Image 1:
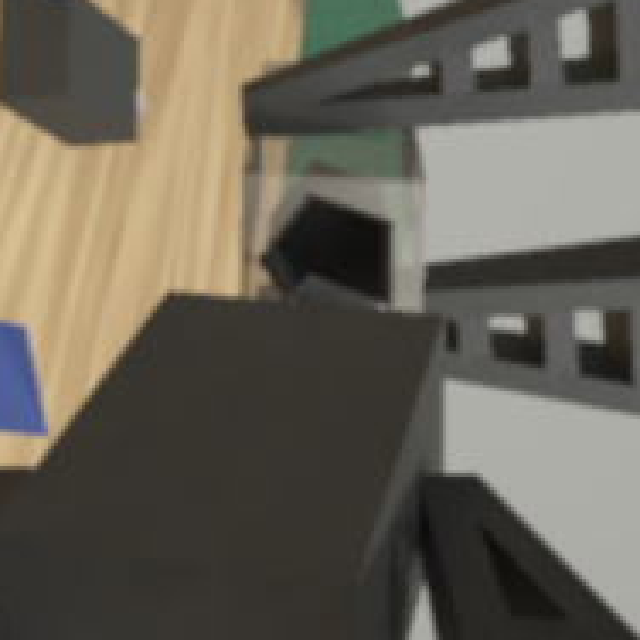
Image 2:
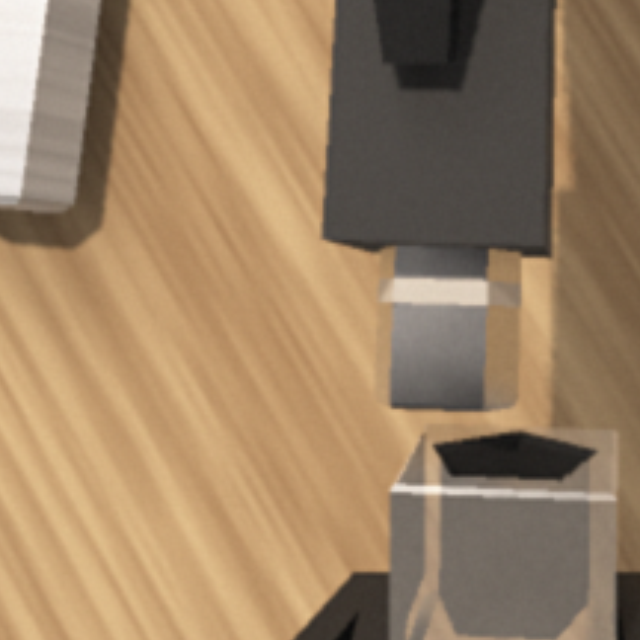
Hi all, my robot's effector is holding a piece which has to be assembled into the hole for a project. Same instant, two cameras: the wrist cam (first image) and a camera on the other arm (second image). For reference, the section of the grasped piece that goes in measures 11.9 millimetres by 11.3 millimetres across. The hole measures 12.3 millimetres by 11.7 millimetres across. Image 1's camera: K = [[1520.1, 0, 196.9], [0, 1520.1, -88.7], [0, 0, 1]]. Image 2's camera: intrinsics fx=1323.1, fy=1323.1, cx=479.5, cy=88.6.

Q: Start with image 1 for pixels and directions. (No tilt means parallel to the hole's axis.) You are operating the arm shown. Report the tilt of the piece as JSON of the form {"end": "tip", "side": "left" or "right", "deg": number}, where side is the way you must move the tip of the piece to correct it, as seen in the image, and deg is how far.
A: {"end": "tip", "side": "left", "deg": 11}

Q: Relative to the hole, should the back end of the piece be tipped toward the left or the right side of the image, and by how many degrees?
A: Toward the right side, 11 degrees

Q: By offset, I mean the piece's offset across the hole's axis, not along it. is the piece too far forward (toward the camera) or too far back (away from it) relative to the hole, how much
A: too far back, 5.6 mm
